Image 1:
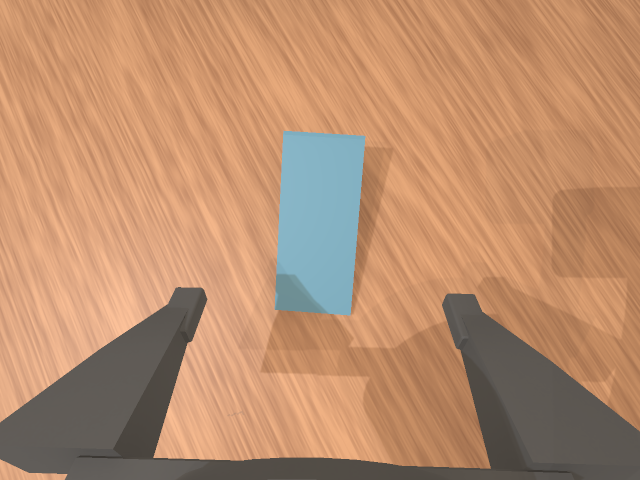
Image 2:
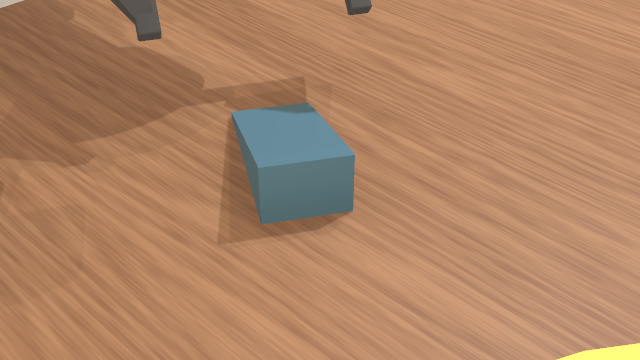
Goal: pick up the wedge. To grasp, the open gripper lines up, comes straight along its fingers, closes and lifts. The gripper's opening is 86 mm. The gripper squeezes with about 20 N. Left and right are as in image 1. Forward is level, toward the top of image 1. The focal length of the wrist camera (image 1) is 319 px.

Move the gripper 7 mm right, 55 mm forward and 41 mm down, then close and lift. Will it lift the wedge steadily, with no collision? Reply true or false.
true
